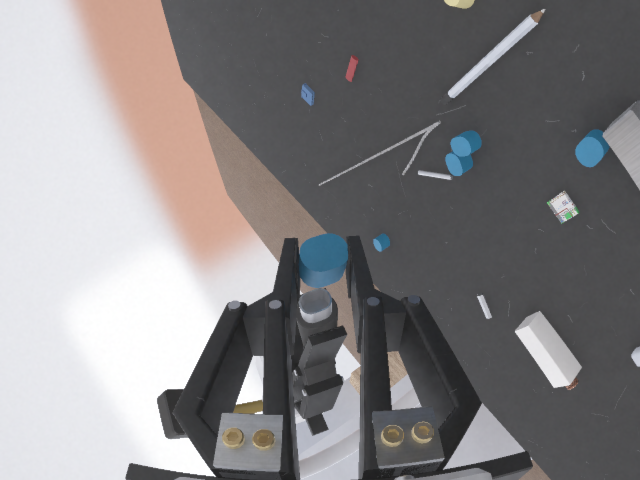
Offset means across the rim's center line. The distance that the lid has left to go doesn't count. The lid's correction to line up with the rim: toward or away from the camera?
Toward
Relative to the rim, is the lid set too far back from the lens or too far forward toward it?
Too far back from the lens, 8.0 mm.
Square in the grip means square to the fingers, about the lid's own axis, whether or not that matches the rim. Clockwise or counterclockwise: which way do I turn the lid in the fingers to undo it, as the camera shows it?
clockwise
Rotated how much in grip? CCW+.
+21°
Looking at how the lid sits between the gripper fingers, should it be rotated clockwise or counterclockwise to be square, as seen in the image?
Clockwise
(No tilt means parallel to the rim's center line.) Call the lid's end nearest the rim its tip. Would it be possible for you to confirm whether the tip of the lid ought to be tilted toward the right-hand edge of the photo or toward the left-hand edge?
It ought to be tilted toward the right-hand edge.
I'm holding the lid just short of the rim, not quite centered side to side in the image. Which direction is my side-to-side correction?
Leftward.
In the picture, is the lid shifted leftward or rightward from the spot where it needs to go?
It's shifted rightward.
